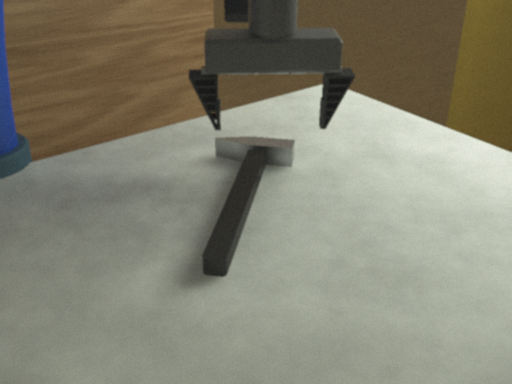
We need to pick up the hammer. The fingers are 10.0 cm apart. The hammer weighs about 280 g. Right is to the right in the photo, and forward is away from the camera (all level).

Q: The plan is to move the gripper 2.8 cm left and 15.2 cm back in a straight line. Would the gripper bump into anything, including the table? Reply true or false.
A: false
